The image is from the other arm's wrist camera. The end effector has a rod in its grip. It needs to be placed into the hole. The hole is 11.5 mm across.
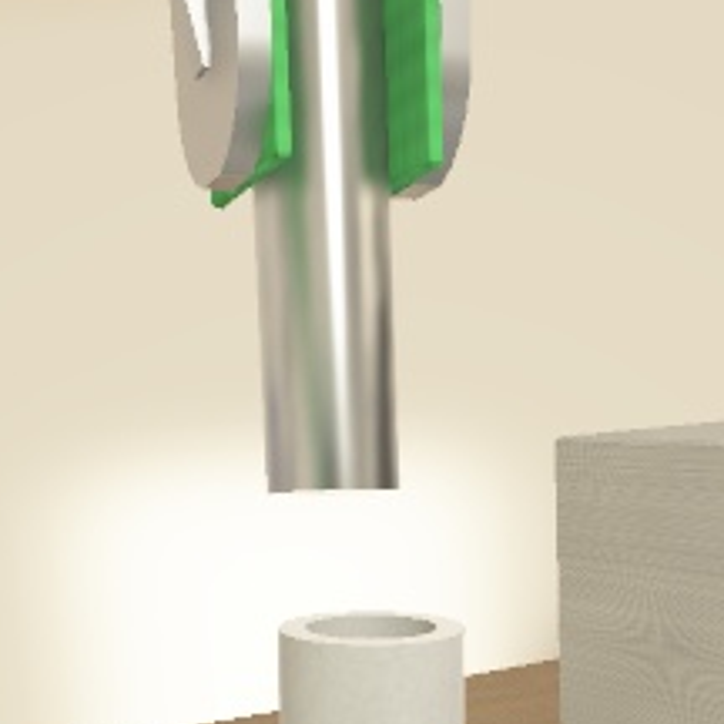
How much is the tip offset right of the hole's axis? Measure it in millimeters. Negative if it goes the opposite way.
-3.2

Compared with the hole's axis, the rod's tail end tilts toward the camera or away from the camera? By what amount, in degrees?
away, 8°

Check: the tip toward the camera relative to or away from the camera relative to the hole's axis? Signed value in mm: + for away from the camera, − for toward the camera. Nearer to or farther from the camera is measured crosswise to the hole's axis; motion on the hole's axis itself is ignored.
-4.6

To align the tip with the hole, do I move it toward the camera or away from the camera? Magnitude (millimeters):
away, 4.6 mm

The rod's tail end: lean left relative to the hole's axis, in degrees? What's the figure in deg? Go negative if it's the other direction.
2

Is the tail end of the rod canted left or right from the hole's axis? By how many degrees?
left, 2°

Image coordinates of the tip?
(333, 492)

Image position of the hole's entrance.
(371, 626)

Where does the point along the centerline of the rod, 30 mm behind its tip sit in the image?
(317, 106)

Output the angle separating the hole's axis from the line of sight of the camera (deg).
79°

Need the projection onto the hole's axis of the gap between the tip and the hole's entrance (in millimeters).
12.0 mm

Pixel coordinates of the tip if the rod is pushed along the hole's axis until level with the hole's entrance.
(334, 636)

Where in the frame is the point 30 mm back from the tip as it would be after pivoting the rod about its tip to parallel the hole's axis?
(330, 95)
